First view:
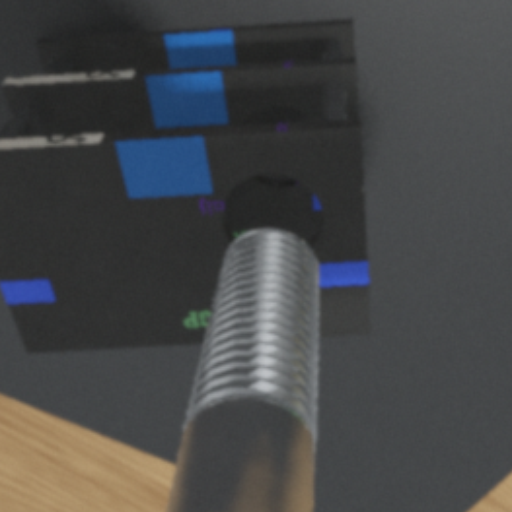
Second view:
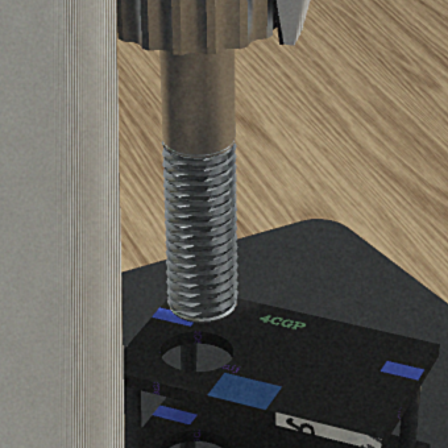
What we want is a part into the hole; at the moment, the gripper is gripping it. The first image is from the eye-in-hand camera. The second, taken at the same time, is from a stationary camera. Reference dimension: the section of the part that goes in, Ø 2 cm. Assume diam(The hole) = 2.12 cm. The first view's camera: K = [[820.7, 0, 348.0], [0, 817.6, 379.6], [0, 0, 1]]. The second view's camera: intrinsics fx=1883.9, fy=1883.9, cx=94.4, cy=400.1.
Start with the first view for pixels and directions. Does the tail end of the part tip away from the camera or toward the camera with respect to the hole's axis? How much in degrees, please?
Toward, 4 deg
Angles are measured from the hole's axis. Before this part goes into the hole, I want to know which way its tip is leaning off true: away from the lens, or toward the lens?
Away from the lens
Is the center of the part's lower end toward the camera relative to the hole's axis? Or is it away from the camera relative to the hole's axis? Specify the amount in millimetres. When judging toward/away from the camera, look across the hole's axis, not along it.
Away, 4 mm
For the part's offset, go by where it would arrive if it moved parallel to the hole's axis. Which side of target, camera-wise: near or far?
Far.
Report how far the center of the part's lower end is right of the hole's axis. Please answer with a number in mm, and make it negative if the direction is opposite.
1
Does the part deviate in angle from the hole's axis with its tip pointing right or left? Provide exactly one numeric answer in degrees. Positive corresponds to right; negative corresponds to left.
1
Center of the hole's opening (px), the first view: (272, 220)
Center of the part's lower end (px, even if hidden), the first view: (271, 270)
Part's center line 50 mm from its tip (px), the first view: (251, 429)
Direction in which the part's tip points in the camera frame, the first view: [-0.02, -0.59, 0.81]
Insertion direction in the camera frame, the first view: [-0.02, -0.65, 0.76]
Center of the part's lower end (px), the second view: (202, 304)
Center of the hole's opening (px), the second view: (197, 351)
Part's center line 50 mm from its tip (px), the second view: (199, 151)
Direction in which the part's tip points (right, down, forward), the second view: [0.05, 0.79, 0.62]
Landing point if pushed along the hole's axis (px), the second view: (202, 344)
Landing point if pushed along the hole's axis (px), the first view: (274, 235)
